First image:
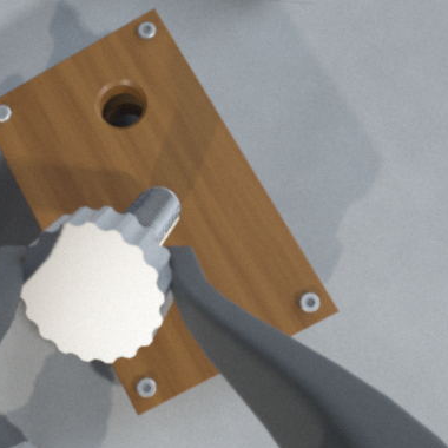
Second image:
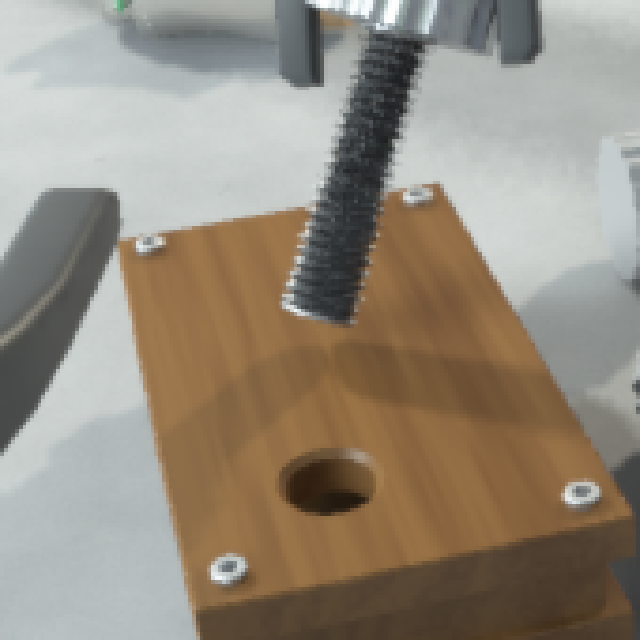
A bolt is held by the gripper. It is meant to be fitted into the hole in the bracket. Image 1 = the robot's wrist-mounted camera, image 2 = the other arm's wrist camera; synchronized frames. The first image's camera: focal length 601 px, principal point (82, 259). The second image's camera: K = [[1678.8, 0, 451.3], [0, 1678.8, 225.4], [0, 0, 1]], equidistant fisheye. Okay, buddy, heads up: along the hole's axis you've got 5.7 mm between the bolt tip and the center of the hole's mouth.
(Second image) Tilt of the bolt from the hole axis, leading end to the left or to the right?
Left
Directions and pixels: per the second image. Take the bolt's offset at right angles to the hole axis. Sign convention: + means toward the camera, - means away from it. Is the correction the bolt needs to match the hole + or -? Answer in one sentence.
The correction is +.
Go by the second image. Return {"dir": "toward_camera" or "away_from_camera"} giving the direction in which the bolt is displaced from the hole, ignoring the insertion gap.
{"dir": "away_from_camera"}
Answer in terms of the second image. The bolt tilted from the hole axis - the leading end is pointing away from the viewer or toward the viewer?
Toward
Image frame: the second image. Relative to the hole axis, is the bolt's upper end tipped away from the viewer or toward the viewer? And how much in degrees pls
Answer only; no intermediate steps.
Away, 24 degrees
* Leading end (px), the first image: (158, 207)
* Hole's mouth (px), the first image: (121, 104)
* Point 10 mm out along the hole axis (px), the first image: (117, 90)
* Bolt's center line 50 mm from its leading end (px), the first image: (95, 286)
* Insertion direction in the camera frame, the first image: [0.15, 0.13, 0.98]
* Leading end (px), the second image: (317, 316)
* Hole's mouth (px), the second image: (330, 480)
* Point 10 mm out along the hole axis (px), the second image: (323, 421)
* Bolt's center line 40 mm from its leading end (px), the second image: (391, 59)
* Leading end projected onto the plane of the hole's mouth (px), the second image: (320, 347)
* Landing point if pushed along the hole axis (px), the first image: (159, 212)
